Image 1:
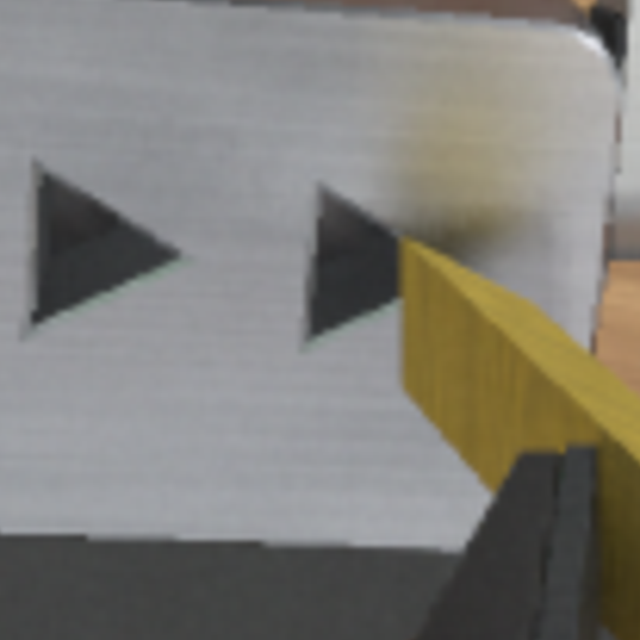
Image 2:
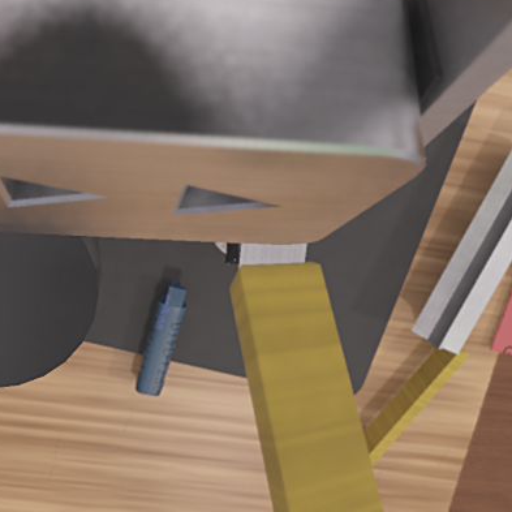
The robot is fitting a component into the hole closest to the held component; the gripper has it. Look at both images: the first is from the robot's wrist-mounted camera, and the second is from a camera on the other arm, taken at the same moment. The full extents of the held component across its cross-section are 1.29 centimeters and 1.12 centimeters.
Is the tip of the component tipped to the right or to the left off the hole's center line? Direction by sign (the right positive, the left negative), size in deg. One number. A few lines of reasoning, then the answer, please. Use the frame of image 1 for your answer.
Tip at (443, 306)
30 mm back along its center line: (556, 418)
If it were straight, that would be at (475, 446)
The difference has a component of 84.4 px to the right
At about 14.19 px/mm, that's 84.4 / 14.19 = 5.9 mm
Its tail end leans asin(5.9 / 30) = 11° that way, so its tip points to the left
Final answer: -11

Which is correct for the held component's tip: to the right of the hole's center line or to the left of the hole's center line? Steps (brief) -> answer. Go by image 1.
Tip at (443, 306), hole at (361, 271)
Gap along the axis ≈ 8.4 mm
Pushed straight in, it lands at (435, 274)
Its miss has a component of 72.4 px to the right
Scale that way ≈ 11.85 px/mm
Offset = 72.4 / 11.85 = 6.1 mm
Final answer: right

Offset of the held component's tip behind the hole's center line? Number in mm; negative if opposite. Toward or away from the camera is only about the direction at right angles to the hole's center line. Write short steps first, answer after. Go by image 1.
Image 1: tip at (443, 306), hole at (361, 271)
Image 2: tip at (262, 270), hole at (213, 202)
Let g be the gap along the axis, d the offset away from image 1's camera, and s the offset to the right in image 1
s ≈ 6.1 mm
In image 1 it looks 3.9 mm out along the axis: 0.32 g + 0.95 d - 0.04 s = 3.9
In image 2 it looks 8.4 mm out along the axis: 0.97 g + 0.25 d - 0.03 s = 8.4
Solving: g = 8.5 mm, d = 1.5 mm
Final answer: 1.5

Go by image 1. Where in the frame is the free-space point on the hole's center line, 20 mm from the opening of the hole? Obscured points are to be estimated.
(373, 352)

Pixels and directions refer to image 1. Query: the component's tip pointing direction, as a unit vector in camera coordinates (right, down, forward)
[-0.37, -0.23, 0.90]

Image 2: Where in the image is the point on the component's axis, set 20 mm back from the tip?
(300, 444)

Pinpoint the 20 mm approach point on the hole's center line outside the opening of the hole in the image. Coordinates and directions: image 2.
(211, 366)

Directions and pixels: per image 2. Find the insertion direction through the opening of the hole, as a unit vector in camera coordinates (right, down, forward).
[0.03, -0.93, 0.37]

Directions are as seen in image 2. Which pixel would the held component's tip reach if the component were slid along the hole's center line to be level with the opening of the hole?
(260, 205)

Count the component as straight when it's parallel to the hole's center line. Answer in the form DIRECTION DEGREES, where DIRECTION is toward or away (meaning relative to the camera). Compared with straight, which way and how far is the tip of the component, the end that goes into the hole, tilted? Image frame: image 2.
away 2

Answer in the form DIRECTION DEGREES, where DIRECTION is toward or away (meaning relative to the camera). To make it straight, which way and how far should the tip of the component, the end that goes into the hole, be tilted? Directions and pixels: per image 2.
toward 2

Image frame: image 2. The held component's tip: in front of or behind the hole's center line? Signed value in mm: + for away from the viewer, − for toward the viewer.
1.0

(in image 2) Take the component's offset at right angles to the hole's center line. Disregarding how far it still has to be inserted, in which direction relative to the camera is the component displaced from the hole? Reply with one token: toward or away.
away

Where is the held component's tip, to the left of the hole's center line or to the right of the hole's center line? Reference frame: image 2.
right

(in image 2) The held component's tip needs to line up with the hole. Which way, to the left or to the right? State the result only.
left
